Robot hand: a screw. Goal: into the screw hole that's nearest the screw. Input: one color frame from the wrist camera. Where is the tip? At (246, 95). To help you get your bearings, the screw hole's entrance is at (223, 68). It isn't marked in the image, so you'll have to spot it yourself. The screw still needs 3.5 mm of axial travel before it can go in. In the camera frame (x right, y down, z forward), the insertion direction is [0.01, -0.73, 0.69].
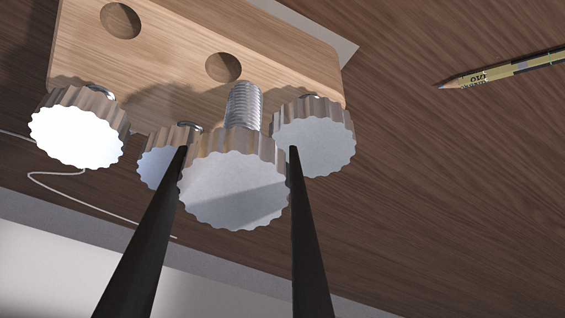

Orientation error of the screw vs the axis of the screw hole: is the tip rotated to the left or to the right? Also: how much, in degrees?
right, 1°
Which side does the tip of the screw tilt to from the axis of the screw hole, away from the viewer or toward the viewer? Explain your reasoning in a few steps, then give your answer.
If it were straight, the screw would be seen about 38° from end-on
It's seen about 31° from end-on
Its rear end leans 38 - 31 = 7° toward the viewer, so its tip points away from the viewer
=> away
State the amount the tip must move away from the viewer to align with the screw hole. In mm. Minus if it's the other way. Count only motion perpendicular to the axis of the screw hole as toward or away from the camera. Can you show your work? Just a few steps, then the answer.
Tip at (246, 95), screw hole at (223, 68)
Gap along the axis ≈ 3.5 mm
Pushed straight in, it lands at (246, 91)
Its miss has a component of 18.8 px away from the viewer
Scale that way ≈ 1.79 px/mm
Offset = 18.8 / 1.79 = 10.5 mm
=> -10.5
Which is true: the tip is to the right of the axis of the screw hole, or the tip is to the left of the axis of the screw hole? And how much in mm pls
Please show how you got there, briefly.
Tip at (246, 95), screw hole at (223, 68)
Gap along the axis ≈ 3.5 mm
Pushed straight in, it lands at (246, 91)
Its miss has a component of 26.2 px to the right
Scale that way ≈ 2.21 px/mm
Offset = 26.2 / 2.21 = 11.9 mm
=> right, 11.9 mm
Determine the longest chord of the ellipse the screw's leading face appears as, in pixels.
32 px
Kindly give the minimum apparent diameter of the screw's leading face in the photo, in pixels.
27 px
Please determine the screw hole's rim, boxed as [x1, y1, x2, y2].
[204, 52, 241, 83]
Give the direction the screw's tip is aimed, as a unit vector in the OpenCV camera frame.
[0.00, -0.64, 0.77]
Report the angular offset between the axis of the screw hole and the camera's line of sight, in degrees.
35°
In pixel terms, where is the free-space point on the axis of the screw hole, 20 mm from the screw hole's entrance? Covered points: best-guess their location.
(218, 96)
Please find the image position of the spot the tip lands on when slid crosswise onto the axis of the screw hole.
(222, 72)
